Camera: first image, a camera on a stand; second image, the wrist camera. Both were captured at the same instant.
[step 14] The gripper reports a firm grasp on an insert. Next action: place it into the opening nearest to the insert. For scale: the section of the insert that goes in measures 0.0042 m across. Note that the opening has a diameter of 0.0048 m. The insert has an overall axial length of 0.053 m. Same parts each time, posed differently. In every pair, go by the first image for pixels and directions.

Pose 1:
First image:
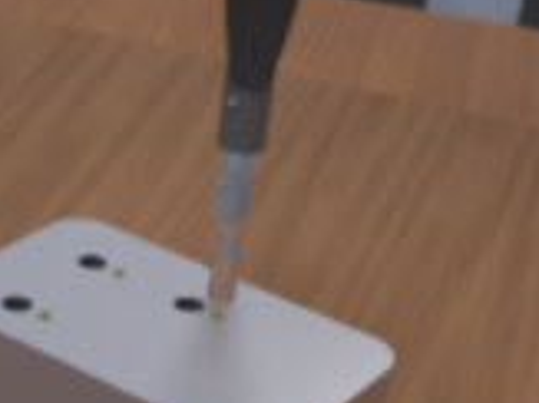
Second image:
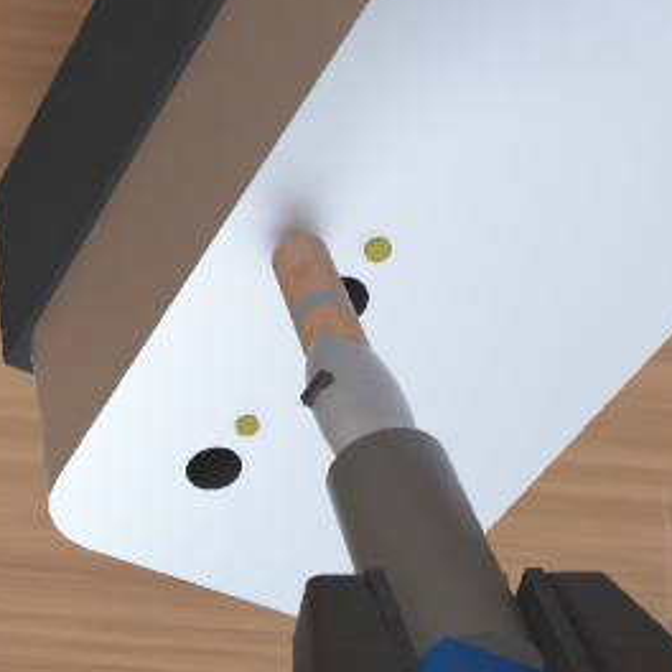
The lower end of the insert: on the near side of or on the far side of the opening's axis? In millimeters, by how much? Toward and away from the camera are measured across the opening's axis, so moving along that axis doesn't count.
3.2 mm to the far side

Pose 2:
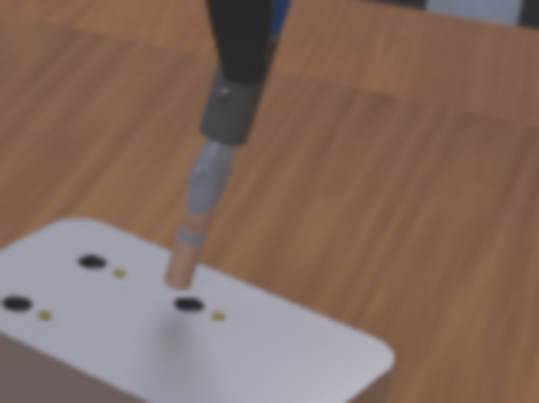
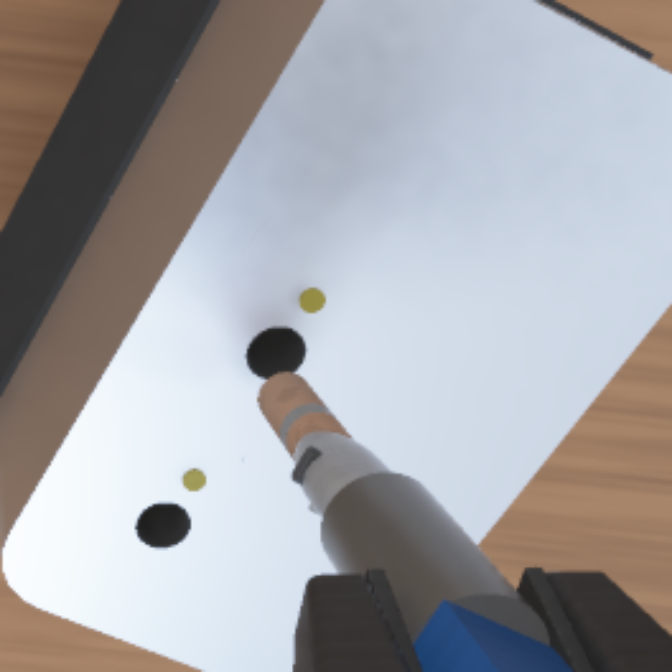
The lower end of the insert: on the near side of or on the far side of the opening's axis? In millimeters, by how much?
0.1 mm to the far side

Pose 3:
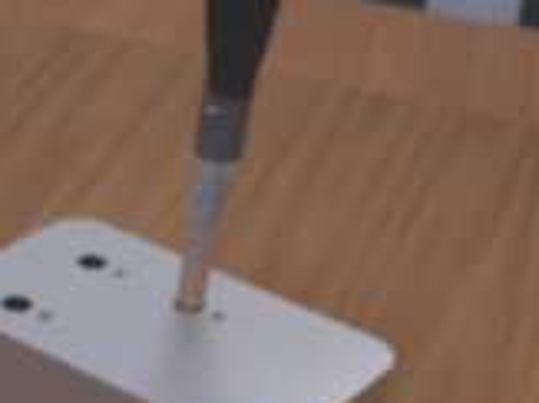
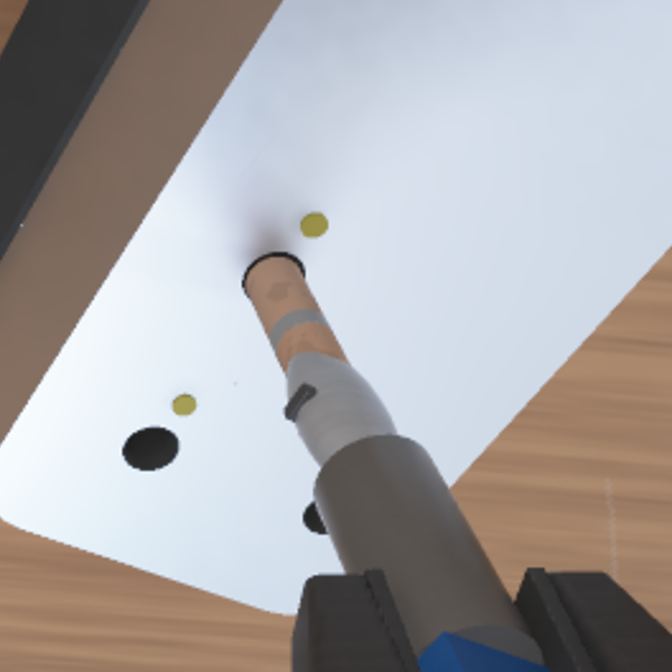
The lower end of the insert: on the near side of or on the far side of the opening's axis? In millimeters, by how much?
0.2 mm to the far side
